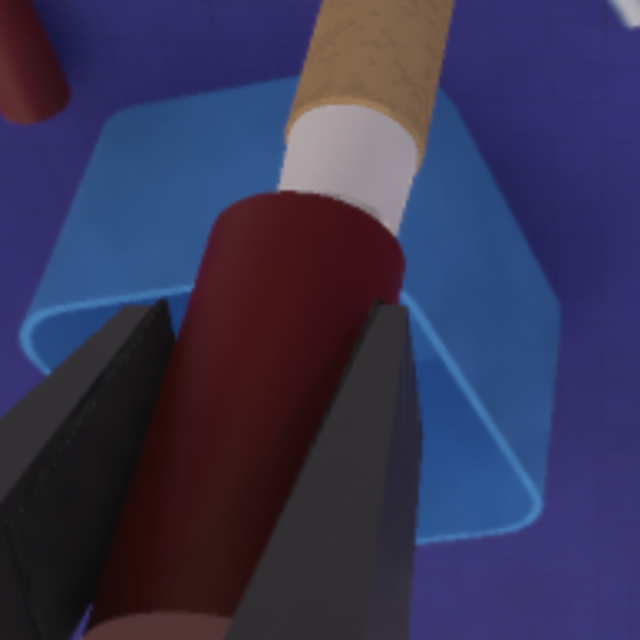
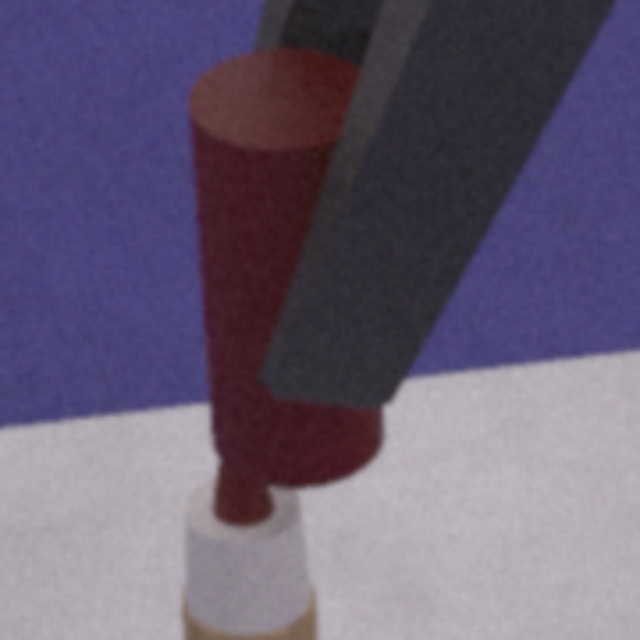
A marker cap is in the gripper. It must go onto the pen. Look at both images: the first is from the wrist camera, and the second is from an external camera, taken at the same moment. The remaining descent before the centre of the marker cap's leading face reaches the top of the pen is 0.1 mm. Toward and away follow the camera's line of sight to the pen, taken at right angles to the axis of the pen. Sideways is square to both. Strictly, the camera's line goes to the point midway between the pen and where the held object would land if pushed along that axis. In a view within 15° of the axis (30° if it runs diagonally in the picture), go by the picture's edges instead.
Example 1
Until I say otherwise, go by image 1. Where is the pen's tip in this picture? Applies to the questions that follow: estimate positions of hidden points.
(319, 292)

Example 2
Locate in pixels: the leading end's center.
(309, 252)

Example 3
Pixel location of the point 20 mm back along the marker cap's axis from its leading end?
(266, 420)

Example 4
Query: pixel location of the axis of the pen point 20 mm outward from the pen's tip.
(279, 457)

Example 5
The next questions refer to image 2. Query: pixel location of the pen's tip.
(239, 448)

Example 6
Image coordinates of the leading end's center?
(298, 438)

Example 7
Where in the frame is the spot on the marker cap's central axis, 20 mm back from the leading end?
(291, 288)

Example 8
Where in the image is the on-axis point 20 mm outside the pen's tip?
(230, 298)

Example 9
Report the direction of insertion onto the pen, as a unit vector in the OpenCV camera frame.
[-0.01, 0.74, 0.67]

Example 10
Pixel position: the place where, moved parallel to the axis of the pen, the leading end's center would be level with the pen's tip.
(298, 439)

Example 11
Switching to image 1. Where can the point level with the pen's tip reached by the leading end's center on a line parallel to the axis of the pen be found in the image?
(309, 251)

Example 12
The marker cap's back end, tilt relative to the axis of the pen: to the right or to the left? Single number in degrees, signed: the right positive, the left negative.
0.0

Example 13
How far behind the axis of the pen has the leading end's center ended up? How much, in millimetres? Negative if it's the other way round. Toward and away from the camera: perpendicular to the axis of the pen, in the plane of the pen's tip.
-6.4

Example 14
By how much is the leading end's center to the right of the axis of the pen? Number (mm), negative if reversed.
-1.9

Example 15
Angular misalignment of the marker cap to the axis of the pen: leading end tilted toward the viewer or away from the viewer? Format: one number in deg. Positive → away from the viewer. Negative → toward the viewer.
0.0

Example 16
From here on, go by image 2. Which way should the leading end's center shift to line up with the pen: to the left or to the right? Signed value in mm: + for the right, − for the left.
-6.5

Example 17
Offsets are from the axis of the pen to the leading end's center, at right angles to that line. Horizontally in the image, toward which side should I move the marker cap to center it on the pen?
The left.
